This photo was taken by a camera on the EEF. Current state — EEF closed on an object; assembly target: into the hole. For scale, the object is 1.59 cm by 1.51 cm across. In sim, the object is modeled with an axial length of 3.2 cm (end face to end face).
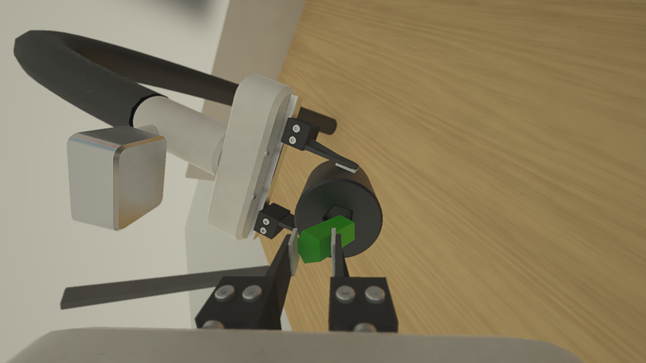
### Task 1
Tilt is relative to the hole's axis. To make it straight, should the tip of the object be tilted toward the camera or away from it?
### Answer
The tip should be tilted 11.2° toward the camera.

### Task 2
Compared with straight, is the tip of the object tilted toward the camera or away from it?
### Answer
The tip is tilted 11.2° away from the camera.

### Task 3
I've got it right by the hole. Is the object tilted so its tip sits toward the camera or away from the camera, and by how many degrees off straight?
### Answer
Tip away from the camera, 11.2°

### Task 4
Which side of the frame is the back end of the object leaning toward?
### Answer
Left

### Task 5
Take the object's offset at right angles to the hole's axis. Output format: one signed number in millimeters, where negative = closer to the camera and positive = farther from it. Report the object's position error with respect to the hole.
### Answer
1.5

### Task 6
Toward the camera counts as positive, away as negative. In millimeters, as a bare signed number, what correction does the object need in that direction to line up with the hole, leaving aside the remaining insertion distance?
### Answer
1.5

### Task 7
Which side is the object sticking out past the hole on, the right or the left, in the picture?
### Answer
right

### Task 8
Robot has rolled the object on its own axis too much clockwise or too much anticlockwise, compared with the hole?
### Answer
anticlockwise
